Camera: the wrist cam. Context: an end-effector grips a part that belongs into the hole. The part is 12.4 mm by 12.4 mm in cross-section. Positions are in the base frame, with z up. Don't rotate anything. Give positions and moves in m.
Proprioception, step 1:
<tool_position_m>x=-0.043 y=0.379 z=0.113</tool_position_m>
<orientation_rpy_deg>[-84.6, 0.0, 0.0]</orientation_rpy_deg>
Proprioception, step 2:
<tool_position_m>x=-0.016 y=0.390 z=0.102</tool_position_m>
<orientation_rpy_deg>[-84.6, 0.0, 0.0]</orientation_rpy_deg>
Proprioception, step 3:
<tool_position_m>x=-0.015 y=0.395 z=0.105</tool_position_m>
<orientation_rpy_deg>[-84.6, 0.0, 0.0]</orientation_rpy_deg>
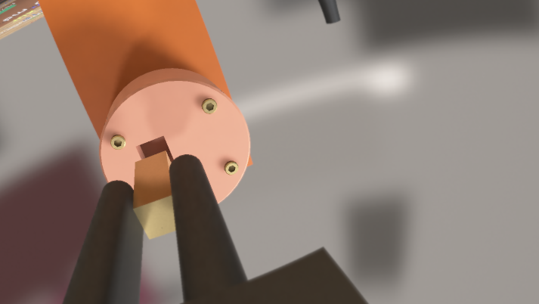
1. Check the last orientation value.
[-84.6, 0.0, 0.0]
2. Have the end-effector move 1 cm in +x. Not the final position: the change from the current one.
x=0.010 y=0.000 z=0.000
